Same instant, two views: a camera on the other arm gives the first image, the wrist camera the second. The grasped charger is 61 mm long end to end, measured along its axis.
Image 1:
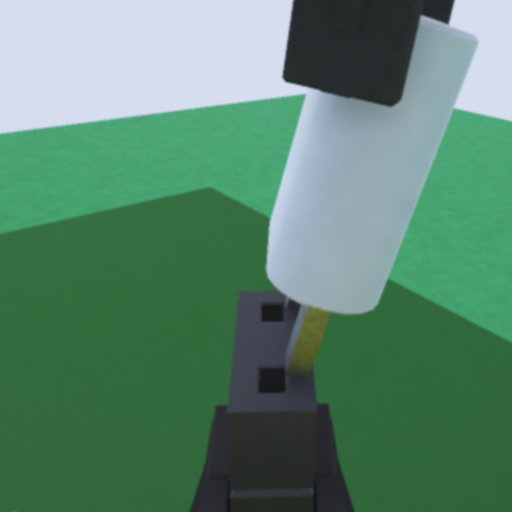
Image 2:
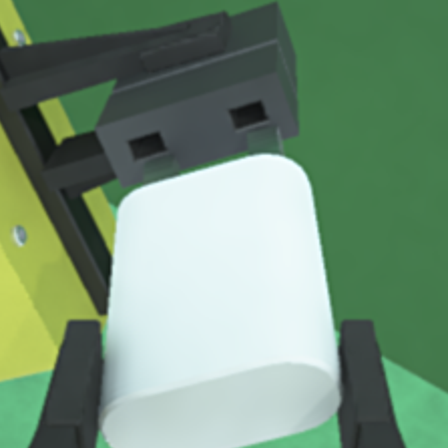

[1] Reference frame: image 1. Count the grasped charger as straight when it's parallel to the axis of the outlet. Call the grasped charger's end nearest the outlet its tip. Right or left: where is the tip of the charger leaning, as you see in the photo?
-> left
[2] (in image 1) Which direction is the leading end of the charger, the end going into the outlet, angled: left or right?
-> left
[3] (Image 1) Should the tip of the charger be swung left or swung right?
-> It should be swung right.
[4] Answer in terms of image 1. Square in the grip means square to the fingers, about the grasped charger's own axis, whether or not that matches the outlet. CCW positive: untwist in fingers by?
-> -20°
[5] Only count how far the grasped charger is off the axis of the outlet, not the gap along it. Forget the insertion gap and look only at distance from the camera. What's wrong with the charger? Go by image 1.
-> Too far from the camera.
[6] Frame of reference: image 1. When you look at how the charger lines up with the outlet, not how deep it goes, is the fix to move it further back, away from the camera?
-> No
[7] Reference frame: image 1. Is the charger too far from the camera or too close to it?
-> Too far from the camera, by 2.0 mm.
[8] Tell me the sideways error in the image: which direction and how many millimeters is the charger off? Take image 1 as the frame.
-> Right, 4.3 mm
